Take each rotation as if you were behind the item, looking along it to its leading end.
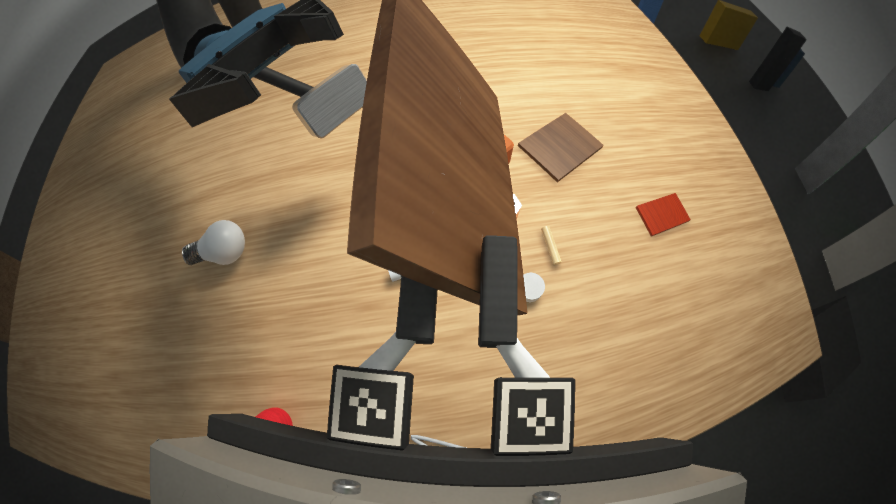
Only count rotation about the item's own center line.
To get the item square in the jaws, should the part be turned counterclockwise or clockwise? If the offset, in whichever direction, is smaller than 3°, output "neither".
clockwise
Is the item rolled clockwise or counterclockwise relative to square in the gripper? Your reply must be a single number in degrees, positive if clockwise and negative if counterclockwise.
-31.1
